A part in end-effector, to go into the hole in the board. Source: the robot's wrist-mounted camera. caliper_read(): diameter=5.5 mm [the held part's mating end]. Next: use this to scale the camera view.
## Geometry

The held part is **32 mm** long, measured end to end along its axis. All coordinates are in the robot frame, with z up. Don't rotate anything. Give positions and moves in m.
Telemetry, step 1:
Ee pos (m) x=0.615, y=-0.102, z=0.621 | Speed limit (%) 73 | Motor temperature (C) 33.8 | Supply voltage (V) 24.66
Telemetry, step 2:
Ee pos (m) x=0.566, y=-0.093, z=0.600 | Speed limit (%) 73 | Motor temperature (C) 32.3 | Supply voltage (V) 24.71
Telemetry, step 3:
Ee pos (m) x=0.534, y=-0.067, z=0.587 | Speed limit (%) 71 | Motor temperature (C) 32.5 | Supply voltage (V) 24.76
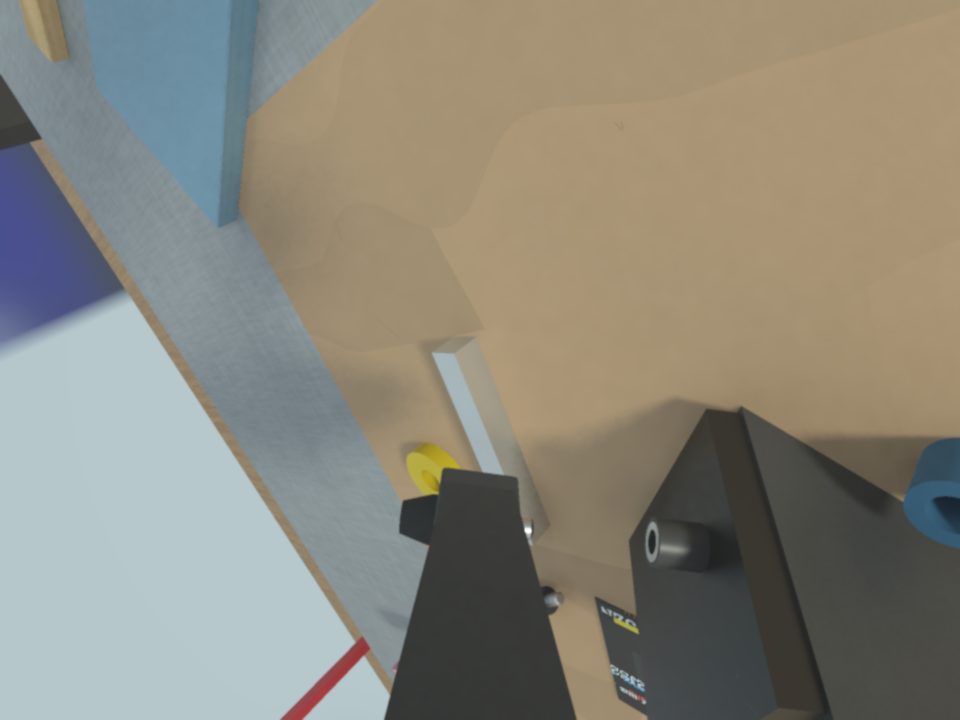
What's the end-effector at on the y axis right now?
-0.067 m
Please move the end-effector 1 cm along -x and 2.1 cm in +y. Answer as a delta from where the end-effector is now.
x=-0.010, y=0.021, z=0.000
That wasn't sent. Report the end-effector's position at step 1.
x=0.615, y=-0.102, z=0.621
